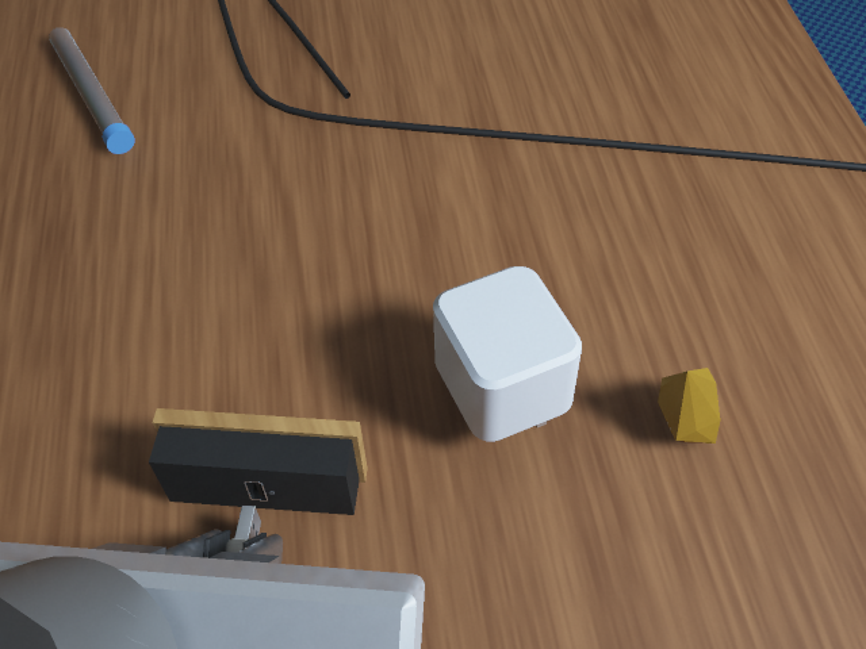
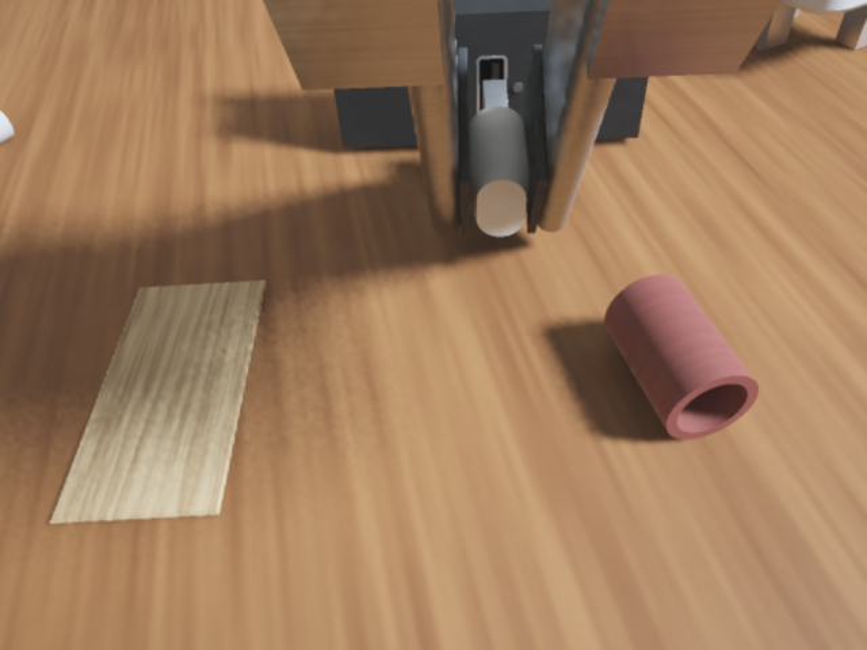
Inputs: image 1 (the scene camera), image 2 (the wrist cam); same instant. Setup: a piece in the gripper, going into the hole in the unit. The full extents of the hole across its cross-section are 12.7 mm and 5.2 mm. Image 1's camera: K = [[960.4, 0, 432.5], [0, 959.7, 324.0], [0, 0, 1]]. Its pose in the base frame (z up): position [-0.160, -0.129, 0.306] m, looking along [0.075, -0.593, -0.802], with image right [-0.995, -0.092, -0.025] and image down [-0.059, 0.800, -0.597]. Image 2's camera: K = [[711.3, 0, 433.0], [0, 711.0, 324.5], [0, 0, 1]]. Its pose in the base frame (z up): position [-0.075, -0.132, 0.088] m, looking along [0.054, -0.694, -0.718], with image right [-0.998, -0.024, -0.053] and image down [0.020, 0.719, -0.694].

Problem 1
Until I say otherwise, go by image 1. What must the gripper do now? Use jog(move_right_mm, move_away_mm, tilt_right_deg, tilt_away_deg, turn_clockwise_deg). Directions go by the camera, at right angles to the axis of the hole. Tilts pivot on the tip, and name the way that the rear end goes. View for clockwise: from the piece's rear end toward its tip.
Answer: jog(-0.2, 0.0, 0, 0, 0)

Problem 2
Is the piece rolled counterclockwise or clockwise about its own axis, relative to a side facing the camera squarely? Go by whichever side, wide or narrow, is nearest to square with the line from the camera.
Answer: counterclockwise
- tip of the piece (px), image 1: [251, 513]
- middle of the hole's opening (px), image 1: [256, 491]
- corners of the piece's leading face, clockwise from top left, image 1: [241, 504], [255, 505], [261, 521], [248, 520]
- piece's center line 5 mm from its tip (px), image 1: [248, 527]
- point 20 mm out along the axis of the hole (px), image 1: [243, 547]
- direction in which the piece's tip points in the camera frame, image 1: [0.09, -0.80, 0.59]
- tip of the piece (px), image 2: [493, 107]
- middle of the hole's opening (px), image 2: [491, 87]
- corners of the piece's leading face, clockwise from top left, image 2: [482, 79], [505, 79], [504, 133], [482, 134]
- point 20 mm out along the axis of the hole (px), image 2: [495, 139]
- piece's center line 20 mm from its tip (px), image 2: [497, 164]
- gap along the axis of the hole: 8.1 mm
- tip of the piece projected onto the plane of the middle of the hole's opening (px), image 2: [492, 87]
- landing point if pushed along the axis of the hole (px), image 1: [256, 491]
